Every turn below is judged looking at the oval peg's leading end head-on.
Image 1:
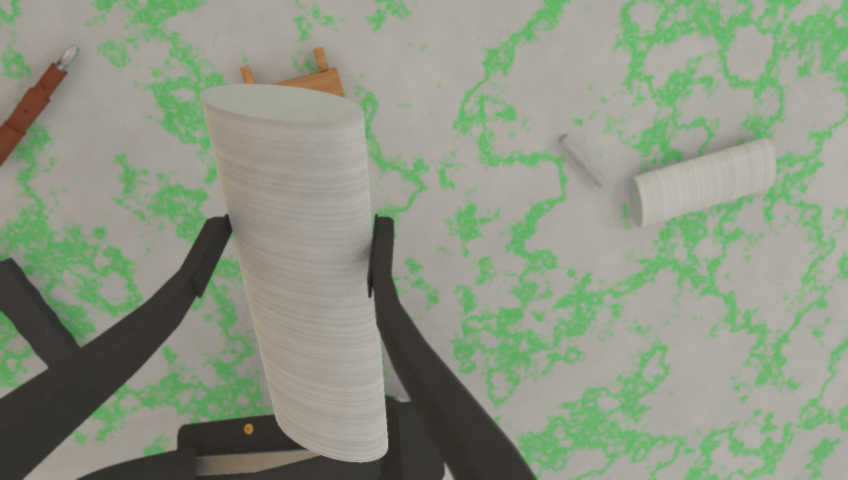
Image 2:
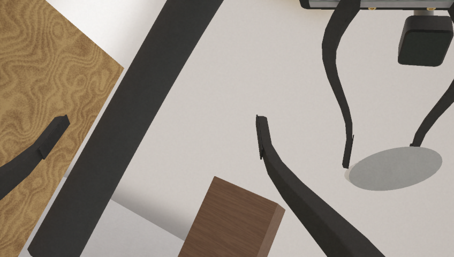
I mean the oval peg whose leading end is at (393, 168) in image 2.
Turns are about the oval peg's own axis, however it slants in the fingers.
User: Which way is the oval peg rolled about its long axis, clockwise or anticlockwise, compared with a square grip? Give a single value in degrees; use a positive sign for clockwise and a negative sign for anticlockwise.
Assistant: -26

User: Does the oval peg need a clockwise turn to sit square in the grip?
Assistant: yes
